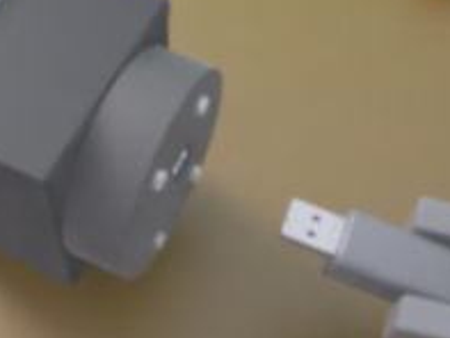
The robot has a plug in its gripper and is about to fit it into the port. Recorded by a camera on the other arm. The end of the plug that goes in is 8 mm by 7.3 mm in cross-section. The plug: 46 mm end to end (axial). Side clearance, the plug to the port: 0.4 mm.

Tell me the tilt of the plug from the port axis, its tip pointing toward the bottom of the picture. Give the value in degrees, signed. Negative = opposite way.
1.2
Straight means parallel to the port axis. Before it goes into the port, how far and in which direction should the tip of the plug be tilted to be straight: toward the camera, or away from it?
8.3° away from the camera
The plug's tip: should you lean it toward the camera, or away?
away
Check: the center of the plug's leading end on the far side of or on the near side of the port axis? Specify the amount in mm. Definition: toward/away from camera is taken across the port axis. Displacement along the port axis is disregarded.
Hard to tell from this view: somewhere between 6.0 mm to the near side and 5.0 mm to the far side. I'd look again from closer, or from another side.
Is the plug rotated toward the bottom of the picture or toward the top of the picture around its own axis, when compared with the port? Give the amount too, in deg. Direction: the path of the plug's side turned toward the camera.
Can't tell exactly from this view: somewhere between 6.0° up and 22.0° down. I'd look again from closer, or from another side.
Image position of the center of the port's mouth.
(182, 163)
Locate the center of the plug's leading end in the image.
(284, 221)
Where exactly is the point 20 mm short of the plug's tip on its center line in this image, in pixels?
(370, 255)
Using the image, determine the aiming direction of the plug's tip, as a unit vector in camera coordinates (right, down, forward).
[-0.92, -0.37, 0.12]
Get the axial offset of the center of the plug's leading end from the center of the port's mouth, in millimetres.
25.3 mm
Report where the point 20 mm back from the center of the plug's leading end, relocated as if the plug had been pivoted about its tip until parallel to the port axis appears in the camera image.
(371, 258)
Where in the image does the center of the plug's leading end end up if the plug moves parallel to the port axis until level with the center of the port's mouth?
(175, 174)
